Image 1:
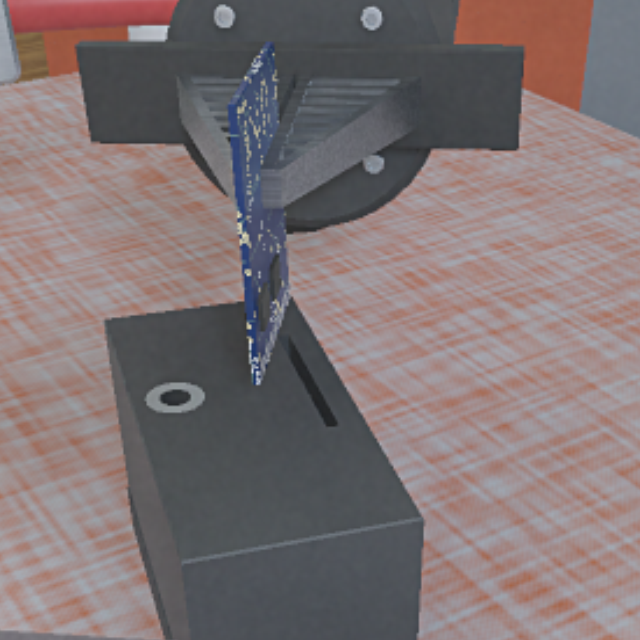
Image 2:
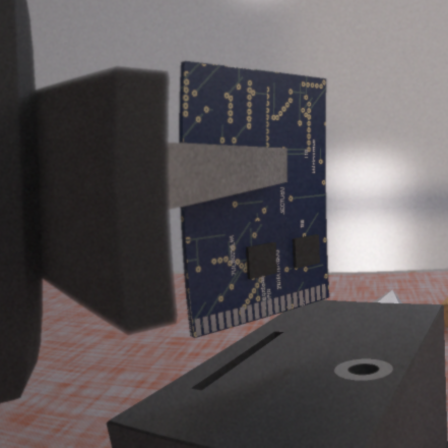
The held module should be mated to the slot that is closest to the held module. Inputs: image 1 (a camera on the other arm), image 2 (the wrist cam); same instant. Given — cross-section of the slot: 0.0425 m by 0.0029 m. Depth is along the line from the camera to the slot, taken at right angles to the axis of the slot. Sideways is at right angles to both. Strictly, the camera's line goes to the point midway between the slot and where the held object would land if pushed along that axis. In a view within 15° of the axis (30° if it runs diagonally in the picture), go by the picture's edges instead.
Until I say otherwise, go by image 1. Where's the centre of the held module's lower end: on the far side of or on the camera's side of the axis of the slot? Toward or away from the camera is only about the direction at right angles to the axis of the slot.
camera's side
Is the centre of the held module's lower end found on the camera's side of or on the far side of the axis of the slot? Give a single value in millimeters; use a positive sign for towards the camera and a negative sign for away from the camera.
1.7
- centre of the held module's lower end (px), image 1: (272, 338)
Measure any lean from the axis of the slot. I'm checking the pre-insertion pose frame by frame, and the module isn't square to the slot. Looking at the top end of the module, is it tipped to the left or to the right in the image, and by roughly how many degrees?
To the left, about 2°
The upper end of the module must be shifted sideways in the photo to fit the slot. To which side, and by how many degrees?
Right, 2°
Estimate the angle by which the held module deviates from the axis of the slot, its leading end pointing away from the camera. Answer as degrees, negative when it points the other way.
-1
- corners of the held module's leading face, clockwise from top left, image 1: (283, 298), (289, 298), (260, 384), (252, 384)
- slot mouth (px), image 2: (243, 357)
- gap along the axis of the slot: 10.9 mm
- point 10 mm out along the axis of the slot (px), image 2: (238, 316)
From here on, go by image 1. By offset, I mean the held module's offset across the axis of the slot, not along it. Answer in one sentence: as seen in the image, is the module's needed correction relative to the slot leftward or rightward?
Its needed correction is rightward.
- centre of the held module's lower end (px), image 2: (266, 316)
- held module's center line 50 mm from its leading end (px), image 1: (254, 98)
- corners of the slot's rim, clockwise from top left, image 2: (190, 388), (274, 331), (284, 332), (201, 390)
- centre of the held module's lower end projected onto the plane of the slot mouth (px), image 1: (274, 382)
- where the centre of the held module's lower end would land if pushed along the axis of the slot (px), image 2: (270, 360)
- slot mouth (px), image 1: (306, 378)
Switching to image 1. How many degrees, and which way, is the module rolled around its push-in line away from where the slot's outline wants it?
23° clockwise.
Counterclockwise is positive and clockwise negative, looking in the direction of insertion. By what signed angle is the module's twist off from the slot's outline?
-23°
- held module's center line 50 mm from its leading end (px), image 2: (260, 93)
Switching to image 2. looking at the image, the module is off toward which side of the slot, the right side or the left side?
the right side
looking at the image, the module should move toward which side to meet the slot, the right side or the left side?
the left side
